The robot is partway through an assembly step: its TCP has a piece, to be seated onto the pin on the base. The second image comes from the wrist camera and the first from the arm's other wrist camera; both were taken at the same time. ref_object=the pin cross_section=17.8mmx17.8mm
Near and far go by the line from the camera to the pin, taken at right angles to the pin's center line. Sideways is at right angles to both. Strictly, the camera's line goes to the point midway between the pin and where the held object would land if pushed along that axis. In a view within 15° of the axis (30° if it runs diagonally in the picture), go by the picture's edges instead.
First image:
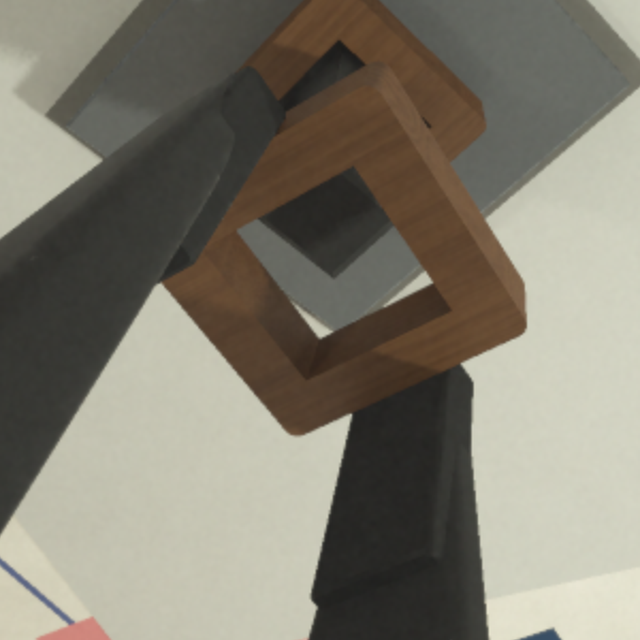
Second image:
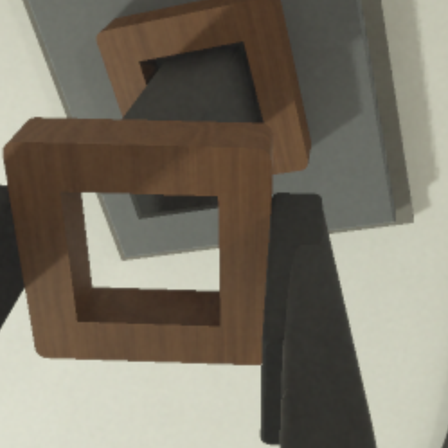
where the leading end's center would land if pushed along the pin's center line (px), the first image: (346,202)
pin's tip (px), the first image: (328,218)
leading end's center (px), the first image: (340,243)

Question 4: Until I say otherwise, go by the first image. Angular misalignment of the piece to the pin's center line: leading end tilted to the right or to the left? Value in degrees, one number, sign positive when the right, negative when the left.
5.5
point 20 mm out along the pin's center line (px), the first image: (318,288)

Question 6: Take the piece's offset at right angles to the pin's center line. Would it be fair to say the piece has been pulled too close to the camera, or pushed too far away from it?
pulled

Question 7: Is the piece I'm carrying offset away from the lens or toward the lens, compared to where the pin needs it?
It's offset toward the lens.

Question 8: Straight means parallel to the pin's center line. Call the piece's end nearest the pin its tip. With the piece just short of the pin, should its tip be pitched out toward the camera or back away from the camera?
Out toward the camera

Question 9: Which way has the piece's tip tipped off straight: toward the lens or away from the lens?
Away from the lens, by 2.2°.
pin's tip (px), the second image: (165,176)
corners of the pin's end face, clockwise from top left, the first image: (264,218), (325,160), (392,217), (332,272)
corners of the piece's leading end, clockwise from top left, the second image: (23,116), (273,122), (269,328), (54,321)

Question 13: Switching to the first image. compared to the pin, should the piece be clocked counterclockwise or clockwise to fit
counterclockwise

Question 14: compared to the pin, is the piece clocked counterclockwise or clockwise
clockwise

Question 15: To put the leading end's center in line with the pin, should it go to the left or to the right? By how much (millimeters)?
2.3 mm left
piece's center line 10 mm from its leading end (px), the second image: (144,259)
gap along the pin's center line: 12.6 mm
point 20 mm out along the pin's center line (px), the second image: (136,232)
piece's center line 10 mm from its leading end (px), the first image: (329,277)
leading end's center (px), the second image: (155,230)
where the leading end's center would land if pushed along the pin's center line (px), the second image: (172,195)

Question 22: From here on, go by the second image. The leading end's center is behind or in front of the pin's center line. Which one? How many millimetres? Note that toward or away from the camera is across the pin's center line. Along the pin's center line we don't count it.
3.0 mm behind

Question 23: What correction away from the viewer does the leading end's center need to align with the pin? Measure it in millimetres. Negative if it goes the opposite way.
-3.0
